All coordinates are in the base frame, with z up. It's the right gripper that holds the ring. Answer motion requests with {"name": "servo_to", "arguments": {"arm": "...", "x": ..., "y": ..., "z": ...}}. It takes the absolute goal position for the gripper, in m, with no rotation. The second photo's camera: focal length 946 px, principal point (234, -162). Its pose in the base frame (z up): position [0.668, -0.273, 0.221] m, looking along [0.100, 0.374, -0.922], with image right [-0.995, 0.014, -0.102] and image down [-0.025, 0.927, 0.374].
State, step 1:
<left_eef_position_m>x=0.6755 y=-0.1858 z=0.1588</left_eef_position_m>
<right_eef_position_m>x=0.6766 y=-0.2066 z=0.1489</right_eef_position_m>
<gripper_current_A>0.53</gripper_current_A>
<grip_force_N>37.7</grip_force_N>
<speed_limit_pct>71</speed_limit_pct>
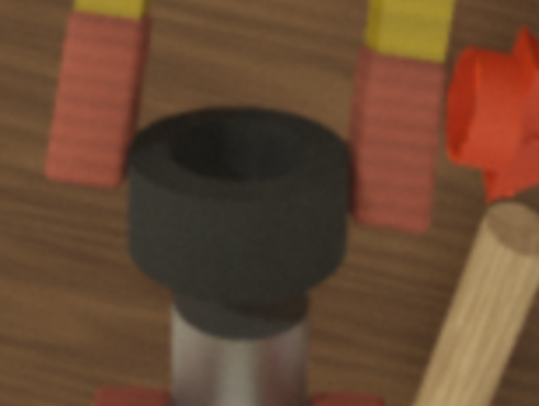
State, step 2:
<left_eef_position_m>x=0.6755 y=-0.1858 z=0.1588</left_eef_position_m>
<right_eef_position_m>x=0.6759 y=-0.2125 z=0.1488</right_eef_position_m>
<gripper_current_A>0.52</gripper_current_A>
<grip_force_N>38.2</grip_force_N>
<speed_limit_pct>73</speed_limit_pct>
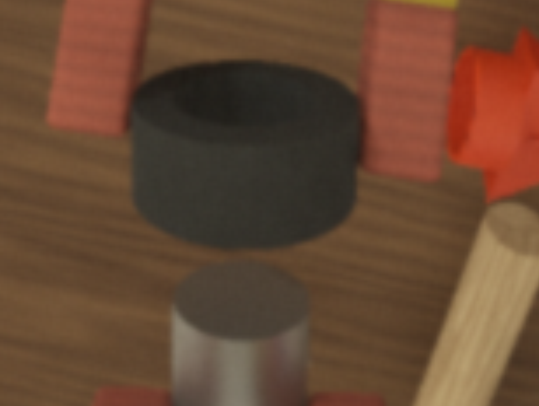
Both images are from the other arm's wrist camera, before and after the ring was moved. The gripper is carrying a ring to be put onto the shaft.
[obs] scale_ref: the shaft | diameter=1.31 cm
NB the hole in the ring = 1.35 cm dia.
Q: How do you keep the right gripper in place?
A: {"name": "servo_to", "arguments": {"arm": "right", "x": 0.6759, "y": -0.2125, "z": 0.1488}}
